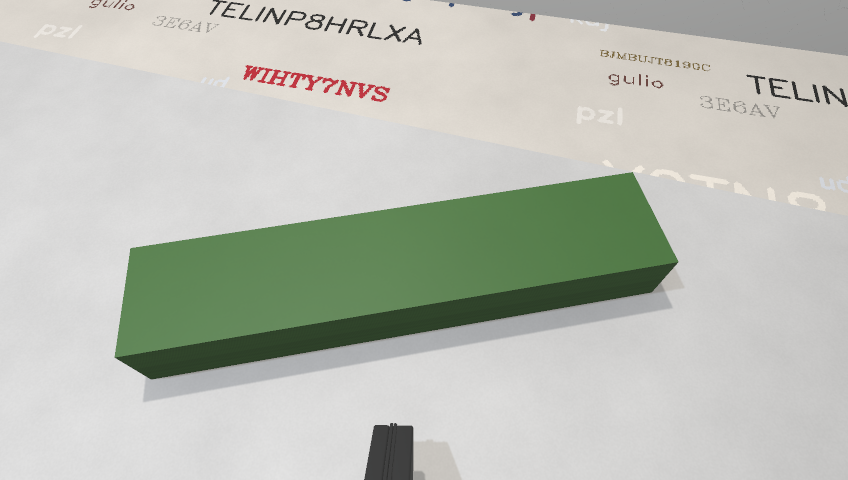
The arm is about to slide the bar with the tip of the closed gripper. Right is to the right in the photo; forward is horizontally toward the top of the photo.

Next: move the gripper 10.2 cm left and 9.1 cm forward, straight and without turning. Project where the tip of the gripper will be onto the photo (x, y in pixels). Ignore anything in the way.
(136, 194)

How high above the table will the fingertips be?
2.0 cm

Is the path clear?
No
